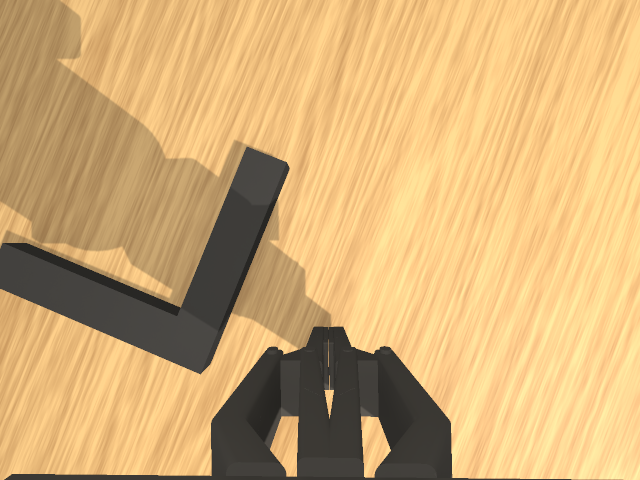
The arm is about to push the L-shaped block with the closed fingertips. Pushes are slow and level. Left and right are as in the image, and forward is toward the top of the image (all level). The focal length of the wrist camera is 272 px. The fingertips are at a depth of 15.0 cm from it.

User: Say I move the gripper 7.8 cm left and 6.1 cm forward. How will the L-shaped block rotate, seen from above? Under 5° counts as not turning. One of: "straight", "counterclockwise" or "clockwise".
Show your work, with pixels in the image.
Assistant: The push goes from [328, 346] to [190, 235].
In the image, it goes mostly left.
The center of mass is at [163, 276].
The push's line passes above the center of mass.
Pushing left, above the center of mass, turns it counterclockwise.
Answer: counterclockwise

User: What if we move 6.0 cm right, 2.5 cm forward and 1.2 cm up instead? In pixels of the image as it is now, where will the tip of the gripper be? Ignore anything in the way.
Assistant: [447, 305]

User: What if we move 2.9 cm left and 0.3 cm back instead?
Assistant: [276, 351]
